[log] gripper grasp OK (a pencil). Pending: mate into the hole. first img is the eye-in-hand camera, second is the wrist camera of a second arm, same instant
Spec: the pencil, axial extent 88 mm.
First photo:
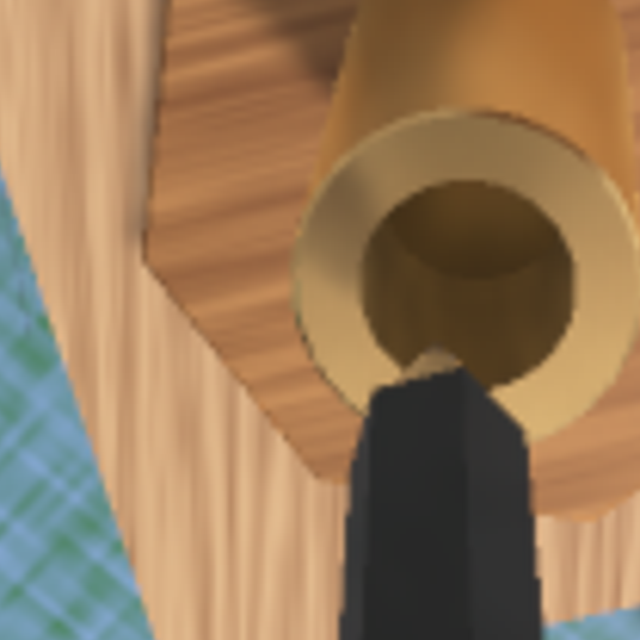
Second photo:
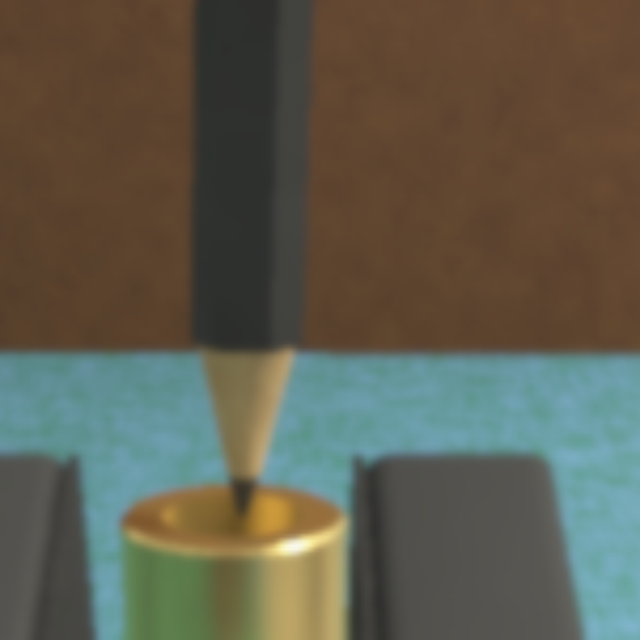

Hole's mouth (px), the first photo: (467,288)
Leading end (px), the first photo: (435,353)
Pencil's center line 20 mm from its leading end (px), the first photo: (437,479)
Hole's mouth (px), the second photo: (233,514)
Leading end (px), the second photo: (242,515)
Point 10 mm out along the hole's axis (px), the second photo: (231,412)
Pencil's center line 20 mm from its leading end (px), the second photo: (247,300)
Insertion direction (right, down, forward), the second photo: [0.01, 0.95, 0.32]
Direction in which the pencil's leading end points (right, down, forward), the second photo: [-0.02, 0.96, 0.29]
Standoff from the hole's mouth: 1.2 mm
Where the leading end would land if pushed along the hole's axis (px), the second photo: (242,527)
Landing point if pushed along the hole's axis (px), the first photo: (436,346)

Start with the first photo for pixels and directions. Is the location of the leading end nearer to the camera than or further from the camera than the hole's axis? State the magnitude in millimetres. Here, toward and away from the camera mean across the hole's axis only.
Further, 3.9 mm

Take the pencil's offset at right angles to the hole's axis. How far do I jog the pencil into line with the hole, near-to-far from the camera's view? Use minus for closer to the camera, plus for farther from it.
-3.9 mm

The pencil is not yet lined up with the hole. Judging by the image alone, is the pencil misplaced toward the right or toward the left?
Toward the left

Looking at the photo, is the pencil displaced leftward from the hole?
Yes

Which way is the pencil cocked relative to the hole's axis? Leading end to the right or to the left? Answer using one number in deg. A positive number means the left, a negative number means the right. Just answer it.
2

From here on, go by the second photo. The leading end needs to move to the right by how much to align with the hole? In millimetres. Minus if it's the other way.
-0.9
